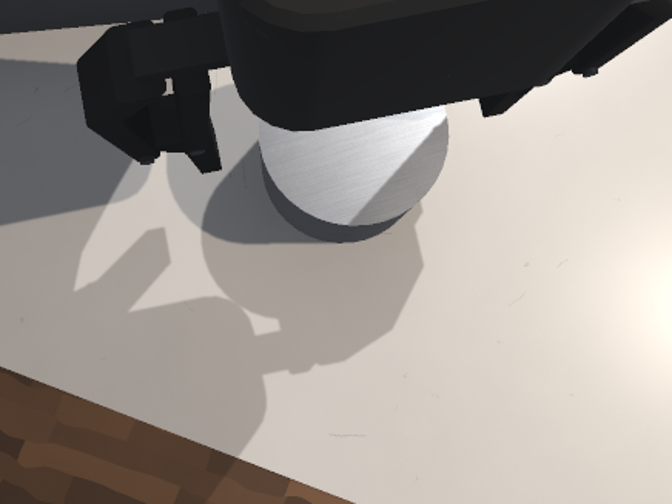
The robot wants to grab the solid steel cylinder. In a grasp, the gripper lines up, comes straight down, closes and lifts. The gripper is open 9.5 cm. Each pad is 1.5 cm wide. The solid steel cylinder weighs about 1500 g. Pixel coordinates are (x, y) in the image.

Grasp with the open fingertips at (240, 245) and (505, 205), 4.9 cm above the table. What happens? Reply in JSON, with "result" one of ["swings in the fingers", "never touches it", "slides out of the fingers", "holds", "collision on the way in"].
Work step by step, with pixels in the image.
Way in: clear.
The fingers overlap it by 0.6 cm from their tips.
They meet a corner or a slope.
That's too steep for friction to hold.
Answer: {"result": "slides out of the fingers"}
